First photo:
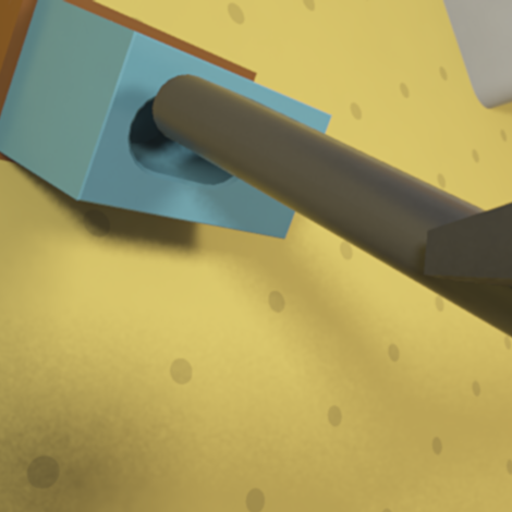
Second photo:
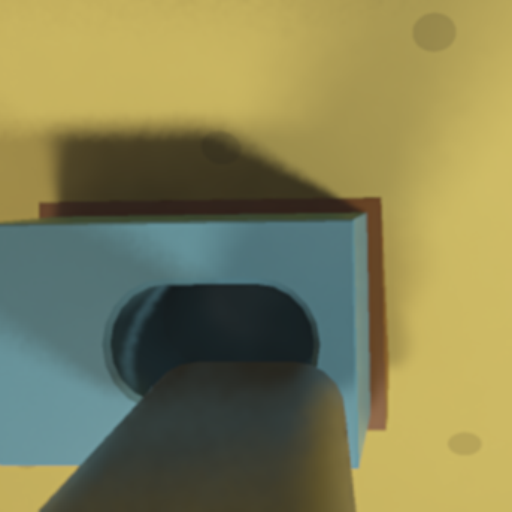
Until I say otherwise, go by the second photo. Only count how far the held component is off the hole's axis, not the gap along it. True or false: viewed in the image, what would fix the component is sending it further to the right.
False

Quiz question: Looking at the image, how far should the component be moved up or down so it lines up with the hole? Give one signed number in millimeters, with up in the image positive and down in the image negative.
+7 mm

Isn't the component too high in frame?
No

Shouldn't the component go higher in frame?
Yes

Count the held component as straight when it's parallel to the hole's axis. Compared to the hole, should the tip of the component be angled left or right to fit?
Right.
